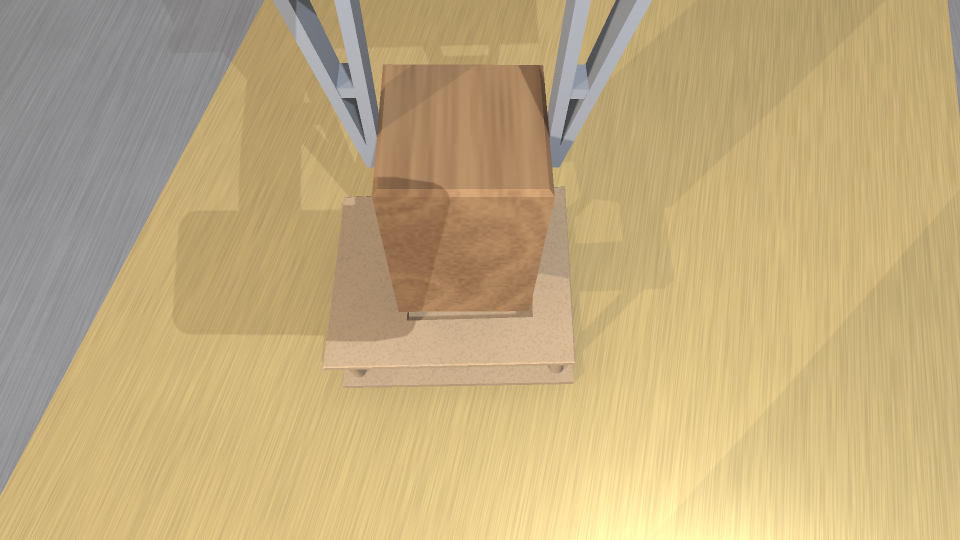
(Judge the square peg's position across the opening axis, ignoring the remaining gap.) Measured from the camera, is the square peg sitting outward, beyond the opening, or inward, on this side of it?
Inward
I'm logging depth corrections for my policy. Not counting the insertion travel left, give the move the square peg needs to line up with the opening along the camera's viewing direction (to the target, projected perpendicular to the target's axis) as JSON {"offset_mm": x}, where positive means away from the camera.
{"offset_mm": 3}
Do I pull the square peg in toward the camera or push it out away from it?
Push it out away from the camera, 3 mm.
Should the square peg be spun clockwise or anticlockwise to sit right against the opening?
clockwise
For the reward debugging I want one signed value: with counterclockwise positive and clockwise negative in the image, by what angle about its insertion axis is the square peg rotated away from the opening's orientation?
2°
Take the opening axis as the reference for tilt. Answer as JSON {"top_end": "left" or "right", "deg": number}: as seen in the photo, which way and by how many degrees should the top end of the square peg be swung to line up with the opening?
{"top_end": "left", "deg": 7}
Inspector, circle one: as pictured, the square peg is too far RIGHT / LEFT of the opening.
Left
